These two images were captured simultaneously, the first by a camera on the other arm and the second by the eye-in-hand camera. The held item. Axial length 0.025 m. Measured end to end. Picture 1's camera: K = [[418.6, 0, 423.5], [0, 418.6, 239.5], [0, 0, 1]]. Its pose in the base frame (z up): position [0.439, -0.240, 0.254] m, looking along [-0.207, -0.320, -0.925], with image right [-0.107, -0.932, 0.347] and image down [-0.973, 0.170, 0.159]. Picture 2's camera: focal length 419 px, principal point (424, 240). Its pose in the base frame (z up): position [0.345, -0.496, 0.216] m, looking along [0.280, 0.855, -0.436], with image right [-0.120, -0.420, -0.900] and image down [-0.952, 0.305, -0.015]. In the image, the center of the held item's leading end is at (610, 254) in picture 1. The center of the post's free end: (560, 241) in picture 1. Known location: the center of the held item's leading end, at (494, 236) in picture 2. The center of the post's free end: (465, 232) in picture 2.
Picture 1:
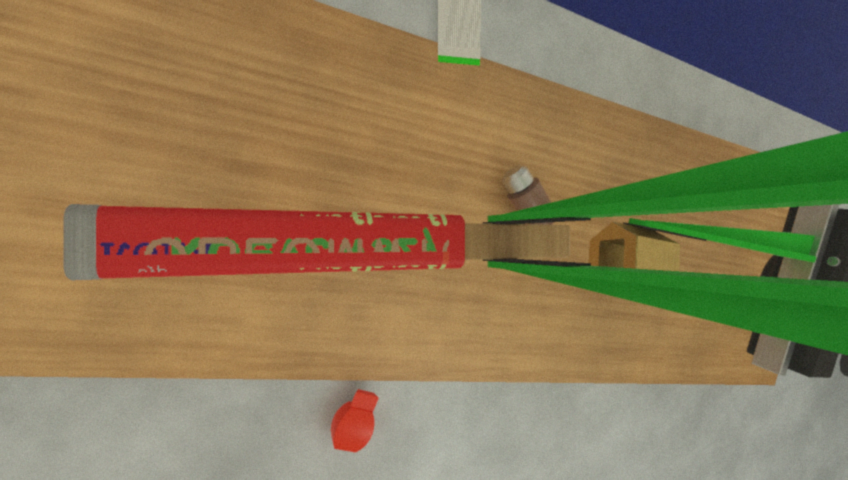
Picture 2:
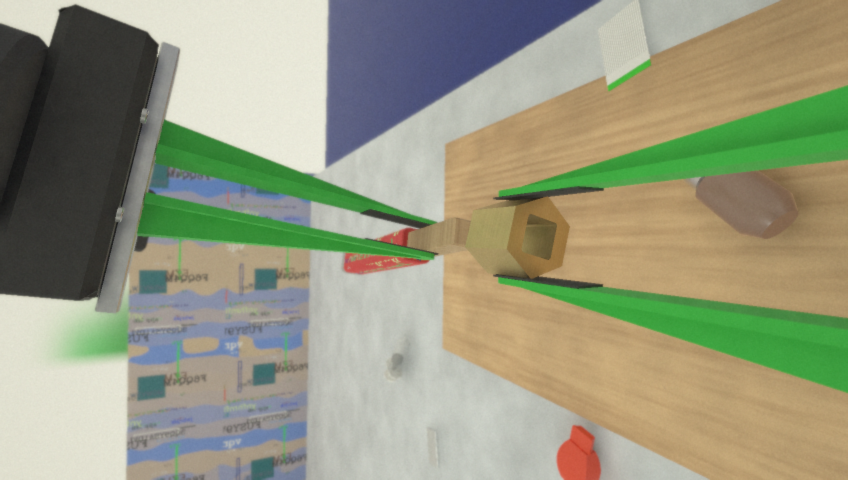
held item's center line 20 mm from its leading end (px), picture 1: (644, 260)
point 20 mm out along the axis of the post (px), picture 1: (598, 241)
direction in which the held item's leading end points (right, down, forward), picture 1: [-0.91, -0.14, -0.39]
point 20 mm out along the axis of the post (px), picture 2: (492, 225)
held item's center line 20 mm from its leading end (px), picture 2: (529, 237)
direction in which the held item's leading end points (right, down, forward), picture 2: [-0.45, -0.01, 0.89]
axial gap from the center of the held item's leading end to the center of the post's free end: 24.8 mm
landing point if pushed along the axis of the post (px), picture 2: (460, 244)
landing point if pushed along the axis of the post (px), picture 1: (563, 255)
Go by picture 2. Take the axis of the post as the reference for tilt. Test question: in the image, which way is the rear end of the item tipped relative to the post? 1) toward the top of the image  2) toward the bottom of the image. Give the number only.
2
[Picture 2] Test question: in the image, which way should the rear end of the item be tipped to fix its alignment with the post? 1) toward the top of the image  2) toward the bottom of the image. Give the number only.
1
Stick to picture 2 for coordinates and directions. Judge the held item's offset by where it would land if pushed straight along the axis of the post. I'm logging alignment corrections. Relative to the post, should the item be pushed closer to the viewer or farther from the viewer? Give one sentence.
It should be pushed farther from the viewer.
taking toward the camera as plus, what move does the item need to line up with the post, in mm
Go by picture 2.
-4.1 mm
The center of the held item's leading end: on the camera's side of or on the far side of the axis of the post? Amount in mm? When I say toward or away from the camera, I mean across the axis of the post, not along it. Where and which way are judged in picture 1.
camera's side, 2.0 mm
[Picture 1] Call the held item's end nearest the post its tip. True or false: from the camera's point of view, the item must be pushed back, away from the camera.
True
